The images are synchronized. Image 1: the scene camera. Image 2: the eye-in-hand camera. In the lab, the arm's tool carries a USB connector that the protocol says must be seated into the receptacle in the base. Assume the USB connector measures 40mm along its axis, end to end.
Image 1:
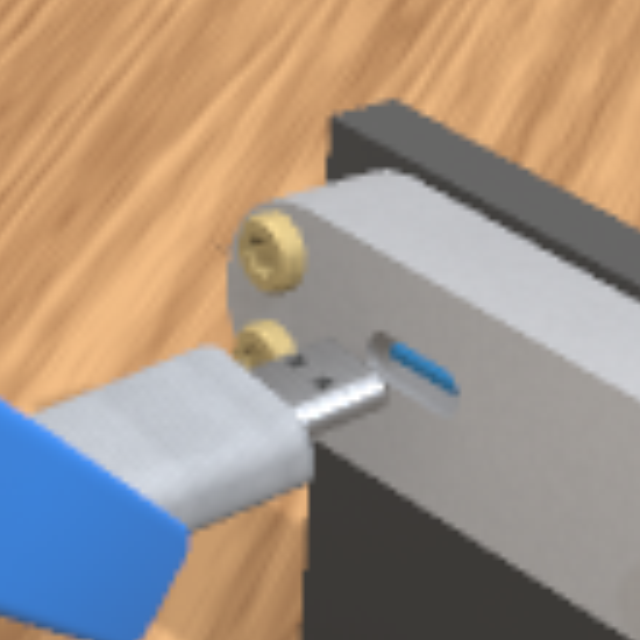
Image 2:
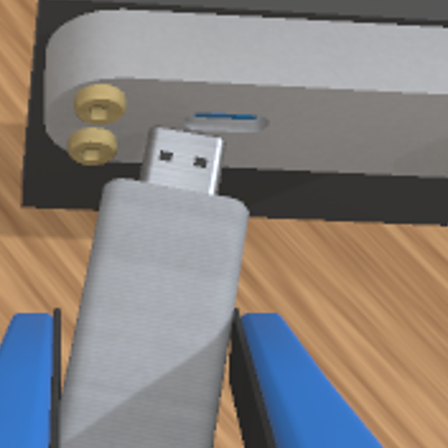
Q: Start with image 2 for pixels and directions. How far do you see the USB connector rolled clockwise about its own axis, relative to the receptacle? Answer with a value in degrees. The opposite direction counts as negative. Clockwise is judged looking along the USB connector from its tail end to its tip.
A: -5
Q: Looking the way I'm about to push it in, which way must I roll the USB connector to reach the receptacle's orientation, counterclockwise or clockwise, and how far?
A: Clockwise, 5°.
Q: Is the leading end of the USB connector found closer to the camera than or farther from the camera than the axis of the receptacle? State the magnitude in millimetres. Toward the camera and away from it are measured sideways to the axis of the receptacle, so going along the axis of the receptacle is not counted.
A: 0 mm
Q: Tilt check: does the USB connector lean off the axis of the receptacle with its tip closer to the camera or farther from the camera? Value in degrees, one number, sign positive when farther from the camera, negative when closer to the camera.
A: -10
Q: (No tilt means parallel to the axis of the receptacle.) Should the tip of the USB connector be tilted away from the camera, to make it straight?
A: Yes
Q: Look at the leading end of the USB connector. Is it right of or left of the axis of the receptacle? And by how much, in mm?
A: Left, 4 mm
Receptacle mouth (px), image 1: [412, 374]
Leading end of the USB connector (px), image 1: [359, 370]
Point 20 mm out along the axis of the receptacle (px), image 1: [156, 455]
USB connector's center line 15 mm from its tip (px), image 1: [149, 457]
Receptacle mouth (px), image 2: [226, 122]
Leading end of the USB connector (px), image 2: [187, 134]
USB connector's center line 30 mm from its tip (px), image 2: [137, 416]
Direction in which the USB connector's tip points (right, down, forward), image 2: [0.20, -0.91, 0.37]
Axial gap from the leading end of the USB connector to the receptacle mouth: 1 mm
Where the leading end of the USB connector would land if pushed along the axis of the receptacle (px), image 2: [187, 127]
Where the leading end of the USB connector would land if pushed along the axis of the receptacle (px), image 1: [371, 366]
